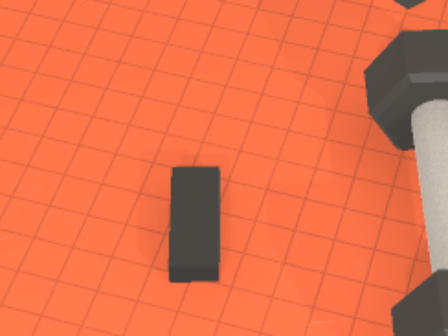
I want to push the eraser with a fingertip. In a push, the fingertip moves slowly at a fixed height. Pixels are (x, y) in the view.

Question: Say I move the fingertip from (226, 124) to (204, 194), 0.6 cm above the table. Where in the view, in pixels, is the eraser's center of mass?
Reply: (195, 223)

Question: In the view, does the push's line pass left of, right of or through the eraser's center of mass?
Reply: Through it

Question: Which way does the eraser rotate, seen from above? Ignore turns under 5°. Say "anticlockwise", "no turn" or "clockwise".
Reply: no turn
